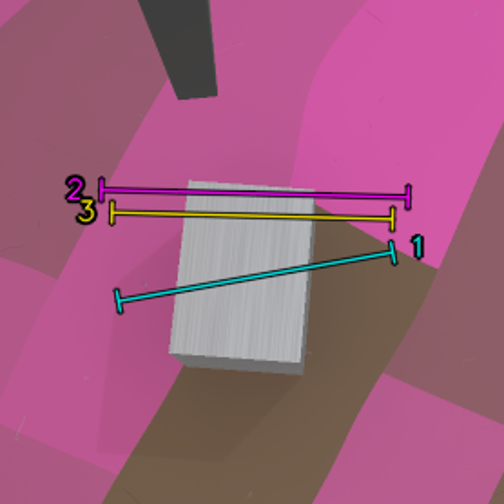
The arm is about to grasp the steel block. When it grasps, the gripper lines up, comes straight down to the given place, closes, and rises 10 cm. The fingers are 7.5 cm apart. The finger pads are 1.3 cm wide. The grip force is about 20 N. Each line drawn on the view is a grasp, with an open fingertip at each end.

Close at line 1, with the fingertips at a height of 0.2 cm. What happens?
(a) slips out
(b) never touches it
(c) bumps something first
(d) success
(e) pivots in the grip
d
